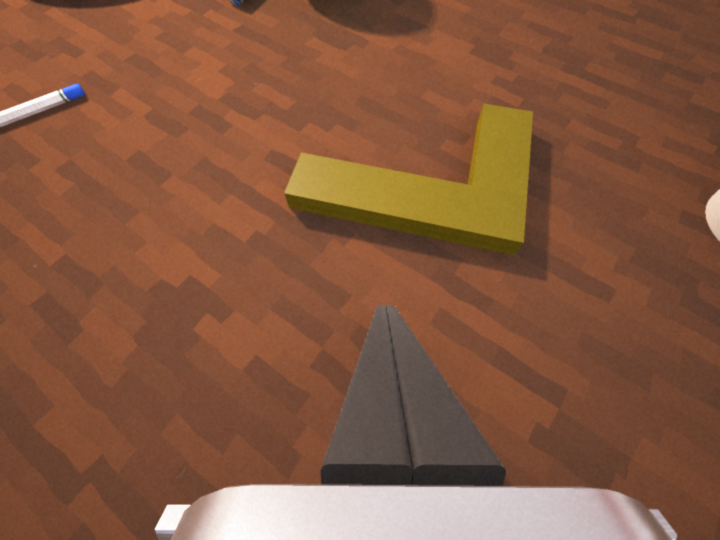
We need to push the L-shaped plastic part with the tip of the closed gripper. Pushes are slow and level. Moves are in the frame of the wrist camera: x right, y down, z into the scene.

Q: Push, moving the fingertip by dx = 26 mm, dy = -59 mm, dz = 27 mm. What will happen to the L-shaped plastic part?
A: It slides along with almost no turn.
